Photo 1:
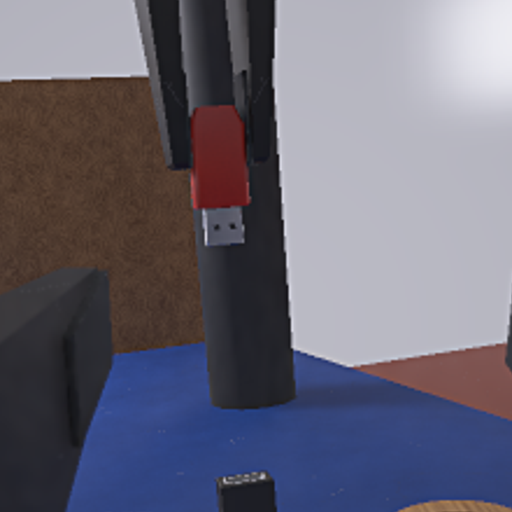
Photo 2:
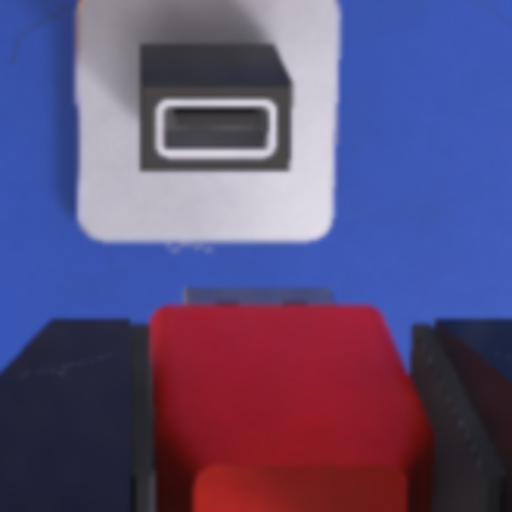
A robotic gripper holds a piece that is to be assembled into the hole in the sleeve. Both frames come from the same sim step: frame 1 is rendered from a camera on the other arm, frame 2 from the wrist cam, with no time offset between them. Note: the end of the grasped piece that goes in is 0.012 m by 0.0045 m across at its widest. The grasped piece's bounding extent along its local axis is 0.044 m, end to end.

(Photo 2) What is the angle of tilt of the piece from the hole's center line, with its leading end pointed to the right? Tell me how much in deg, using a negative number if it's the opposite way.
0
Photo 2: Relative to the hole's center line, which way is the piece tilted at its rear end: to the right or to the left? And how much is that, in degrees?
0°
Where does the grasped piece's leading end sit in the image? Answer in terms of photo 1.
(224,244)
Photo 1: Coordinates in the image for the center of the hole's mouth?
(244,478)
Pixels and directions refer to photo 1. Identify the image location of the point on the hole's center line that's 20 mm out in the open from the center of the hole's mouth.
(239,420)
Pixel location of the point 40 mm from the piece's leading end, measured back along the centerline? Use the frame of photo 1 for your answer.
(214,118)
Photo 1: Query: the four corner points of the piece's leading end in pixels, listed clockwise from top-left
(205,246), (241,242), (244,243), (207,246)
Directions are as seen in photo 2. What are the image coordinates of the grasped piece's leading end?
(256,312)
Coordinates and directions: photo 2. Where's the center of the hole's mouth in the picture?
(216,128)
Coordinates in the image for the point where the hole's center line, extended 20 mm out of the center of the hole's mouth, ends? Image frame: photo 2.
(223,162)
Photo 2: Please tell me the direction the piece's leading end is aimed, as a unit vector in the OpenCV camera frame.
[0.00, -0.34, 0.94]
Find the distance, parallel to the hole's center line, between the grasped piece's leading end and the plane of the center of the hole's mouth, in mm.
79 mm
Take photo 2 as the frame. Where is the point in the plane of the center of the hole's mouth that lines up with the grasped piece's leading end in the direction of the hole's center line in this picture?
(216,129)
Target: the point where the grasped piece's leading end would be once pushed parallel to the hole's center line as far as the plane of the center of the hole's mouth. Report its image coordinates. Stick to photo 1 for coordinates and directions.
(244,478)
